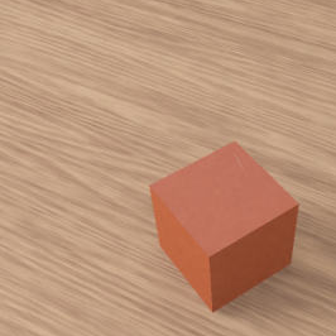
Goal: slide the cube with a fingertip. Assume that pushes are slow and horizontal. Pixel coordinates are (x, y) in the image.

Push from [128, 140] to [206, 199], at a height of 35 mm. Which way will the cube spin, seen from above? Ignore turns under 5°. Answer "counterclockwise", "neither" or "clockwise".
neither
